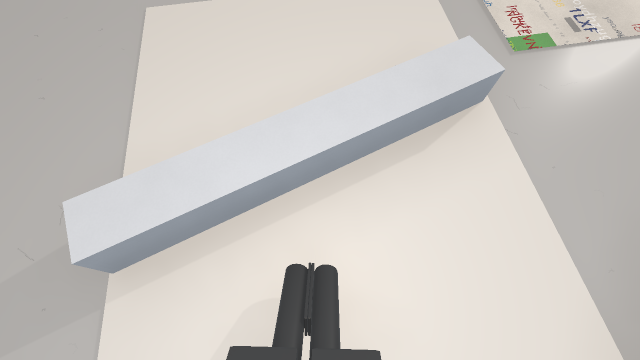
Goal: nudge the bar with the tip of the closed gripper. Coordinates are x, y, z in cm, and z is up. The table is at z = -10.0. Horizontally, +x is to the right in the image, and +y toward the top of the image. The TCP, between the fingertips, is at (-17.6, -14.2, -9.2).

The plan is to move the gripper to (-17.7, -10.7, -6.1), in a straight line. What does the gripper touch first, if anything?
Nothing
